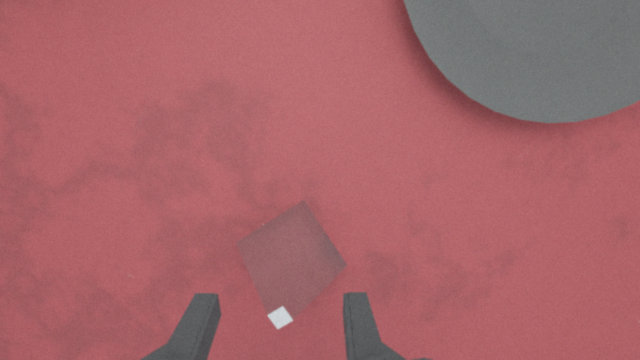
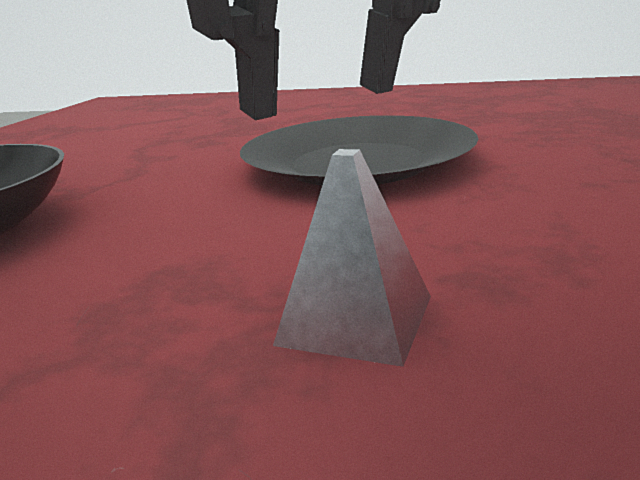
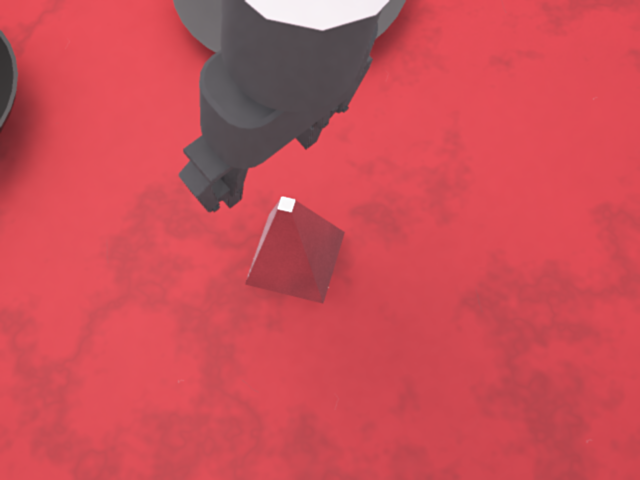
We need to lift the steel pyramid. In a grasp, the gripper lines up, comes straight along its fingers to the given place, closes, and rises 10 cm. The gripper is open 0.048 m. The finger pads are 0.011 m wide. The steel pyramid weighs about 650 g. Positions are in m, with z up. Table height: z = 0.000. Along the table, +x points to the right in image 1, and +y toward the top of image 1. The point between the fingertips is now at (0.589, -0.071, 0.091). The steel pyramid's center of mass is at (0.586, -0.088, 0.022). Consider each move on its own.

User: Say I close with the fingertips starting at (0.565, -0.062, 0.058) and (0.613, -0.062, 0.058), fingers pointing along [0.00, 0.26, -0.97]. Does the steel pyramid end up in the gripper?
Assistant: No

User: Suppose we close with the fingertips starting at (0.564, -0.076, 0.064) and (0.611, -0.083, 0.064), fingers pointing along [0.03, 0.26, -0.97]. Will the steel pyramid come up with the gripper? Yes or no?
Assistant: No
